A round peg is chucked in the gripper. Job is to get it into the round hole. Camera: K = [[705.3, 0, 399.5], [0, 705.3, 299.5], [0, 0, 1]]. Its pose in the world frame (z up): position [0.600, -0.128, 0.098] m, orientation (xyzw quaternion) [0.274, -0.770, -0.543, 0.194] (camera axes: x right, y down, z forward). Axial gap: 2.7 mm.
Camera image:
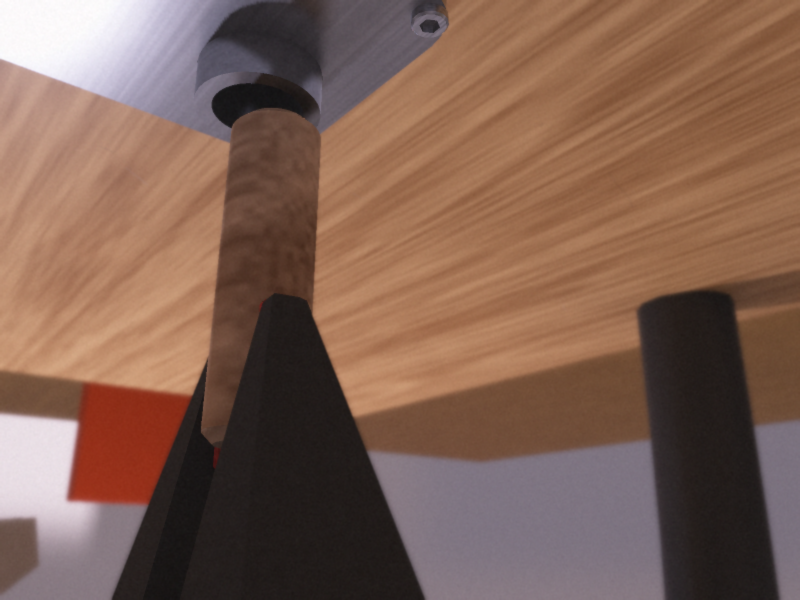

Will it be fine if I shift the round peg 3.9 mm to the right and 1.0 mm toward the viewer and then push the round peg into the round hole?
Not yet. That move goes the wrong way. Move the round peg 3.9 mm to the left and 1.0 mm toward the viewer. Then slide it straight in.

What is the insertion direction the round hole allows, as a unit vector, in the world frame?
[0.00, 0.00, -1.00]

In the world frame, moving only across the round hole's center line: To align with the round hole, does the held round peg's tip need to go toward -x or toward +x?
+x

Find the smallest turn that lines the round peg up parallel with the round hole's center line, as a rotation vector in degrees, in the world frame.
[-1, -1, 0]
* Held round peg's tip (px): (277, 128)
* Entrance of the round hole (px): (258, 111)
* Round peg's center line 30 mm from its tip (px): (266, 267)
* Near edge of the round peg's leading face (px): (279, 108)
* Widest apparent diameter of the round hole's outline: 93 px
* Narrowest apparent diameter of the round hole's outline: 52 px
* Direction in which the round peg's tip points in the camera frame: [0.00, -0.94, 0.35]
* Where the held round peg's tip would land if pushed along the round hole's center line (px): (277, 116)
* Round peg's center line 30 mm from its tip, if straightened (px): (267, 269)
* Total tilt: 1.3°
